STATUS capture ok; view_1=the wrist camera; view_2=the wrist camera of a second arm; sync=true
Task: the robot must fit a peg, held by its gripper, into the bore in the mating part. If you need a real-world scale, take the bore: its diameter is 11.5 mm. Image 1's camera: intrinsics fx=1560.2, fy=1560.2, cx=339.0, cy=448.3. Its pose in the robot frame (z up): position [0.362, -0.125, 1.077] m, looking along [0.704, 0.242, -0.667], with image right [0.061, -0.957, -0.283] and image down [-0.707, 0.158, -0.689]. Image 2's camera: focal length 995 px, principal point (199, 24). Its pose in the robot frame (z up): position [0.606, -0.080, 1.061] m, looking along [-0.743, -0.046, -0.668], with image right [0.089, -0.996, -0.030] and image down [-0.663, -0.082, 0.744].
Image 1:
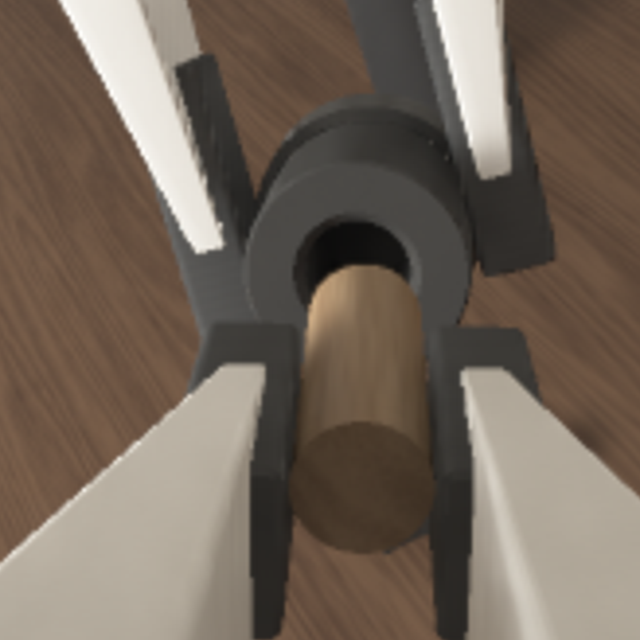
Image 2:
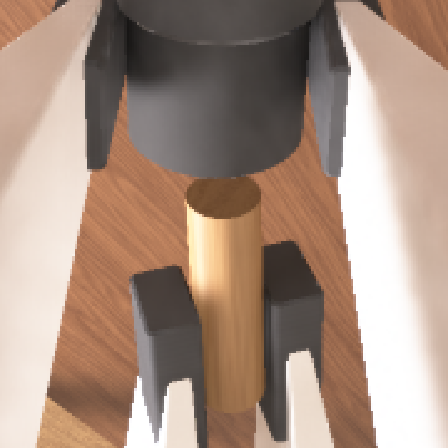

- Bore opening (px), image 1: (357, 275)
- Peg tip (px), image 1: (365, 318)
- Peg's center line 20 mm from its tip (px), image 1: (363, 393)
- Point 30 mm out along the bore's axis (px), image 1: (333, 375)
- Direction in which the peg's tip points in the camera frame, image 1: [0.02, -0.40, 0.91]
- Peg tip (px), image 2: (223, 194)
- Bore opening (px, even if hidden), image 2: (215, 128)
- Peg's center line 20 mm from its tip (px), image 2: (227, 296)
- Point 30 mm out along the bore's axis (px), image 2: (211, 292)
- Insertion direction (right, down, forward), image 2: [0.01, -0.89, -0.46]
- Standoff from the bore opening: 12.2 mm
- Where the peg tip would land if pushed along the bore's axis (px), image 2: (225, 124)
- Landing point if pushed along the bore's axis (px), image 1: (372, 281)
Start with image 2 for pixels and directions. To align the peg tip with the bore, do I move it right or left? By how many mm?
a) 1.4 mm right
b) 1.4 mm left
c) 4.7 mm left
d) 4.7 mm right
b
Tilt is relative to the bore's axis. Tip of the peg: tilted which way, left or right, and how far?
3° to the left
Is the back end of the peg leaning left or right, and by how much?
Right, 3°
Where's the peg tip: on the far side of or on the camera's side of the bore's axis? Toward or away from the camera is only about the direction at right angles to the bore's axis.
Far side
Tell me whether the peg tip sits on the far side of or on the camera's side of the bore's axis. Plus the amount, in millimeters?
1.1 mm to the far side
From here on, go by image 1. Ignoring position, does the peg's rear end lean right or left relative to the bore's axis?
Right
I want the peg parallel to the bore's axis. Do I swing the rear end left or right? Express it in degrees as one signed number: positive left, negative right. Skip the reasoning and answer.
3
